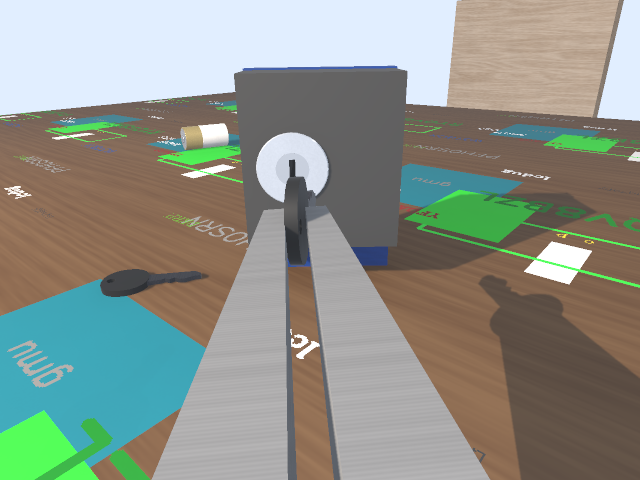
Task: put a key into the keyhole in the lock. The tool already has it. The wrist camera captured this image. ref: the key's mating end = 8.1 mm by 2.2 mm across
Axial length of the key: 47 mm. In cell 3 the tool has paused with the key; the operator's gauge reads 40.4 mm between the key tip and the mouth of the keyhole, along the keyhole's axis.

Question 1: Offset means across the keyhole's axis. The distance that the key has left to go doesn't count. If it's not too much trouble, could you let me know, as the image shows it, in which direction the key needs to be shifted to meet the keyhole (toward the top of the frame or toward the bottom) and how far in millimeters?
Toward the bottom of the frame, 1 mm
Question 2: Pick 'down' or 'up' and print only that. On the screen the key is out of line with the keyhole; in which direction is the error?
up
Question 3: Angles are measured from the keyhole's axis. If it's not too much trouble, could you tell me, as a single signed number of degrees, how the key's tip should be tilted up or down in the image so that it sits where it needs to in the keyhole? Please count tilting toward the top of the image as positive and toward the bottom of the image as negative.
+8.1°
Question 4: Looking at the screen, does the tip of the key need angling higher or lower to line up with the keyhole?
Higher
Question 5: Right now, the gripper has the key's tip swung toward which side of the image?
Right
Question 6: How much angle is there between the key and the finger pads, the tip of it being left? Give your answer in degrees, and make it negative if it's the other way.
-8.9
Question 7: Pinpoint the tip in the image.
(312, 196)
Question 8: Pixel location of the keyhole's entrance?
(292, 169)
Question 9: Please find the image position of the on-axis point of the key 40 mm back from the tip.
(295, 224)
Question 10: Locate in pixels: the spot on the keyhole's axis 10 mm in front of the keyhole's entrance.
(291, 176)
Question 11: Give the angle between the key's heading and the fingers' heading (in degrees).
17.4°
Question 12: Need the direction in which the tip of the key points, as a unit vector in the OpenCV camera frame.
[0.09, -0.26, 0.96]
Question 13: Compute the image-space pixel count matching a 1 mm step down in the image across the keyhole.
2.3
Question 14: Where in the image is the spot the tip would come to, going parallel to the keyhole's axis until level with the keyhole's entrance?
(313, 167)
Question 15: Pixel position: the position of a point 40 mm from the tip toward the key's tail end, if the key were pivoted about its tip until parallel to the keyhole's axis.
(311, 245)
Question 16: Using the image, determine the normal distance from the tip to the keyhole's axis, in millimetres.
9 mm
